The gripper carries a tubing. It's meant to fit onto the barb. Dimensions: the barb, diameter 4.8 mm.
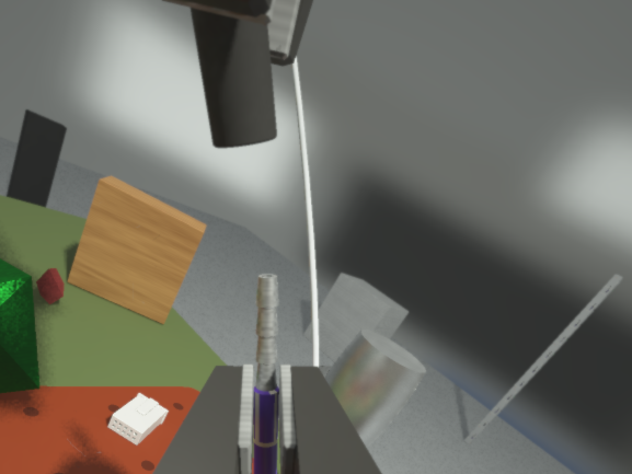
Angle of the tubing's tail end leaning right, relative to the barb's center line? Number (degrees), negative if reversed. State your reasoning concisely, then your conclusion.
Leading end at [245, 142]
10 mm back along its center line: [235, 62]
If it were straight, that would be at [244, 63]
The difference has a component of 8.8 px left
At about 6.97 px/mm, that's 8.8 / 6.97 = 1.3 mm
Its tail end leans asin(1.3 / 10) = 7° that way, so its leading end points right
Answer: -7
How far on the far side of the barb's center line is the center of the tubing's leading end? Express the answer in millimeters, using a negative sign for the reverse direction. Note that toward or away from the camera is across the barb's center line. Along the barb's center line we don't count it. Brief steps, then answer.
Leading end at [245, 142], barb at [267, 276]
Gap along the axis ≈ 23.2 mm
Pushed straight on, it lands at [246, 290]
Its miss has a component of 14.1 px toward the camera
Scale that way ≈ 1.21 px/mm
Offset = 14.1 / 1.21 = 11.7 mm
Answer: -11.7
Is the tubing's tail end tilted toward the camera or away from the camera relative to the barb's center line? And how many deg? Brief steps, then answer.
If it were straight, the tubing would be seen about 93° from end-on
It's seen about 84° from end-on
Its tail end leans 93 - 84 = 9° toward the camera, so its leading end points away from the camera
Answer: toward, 9°
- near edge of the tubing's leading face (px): [245, 146]
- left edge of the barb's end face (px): [258, 276]
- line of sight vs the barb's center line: 78°
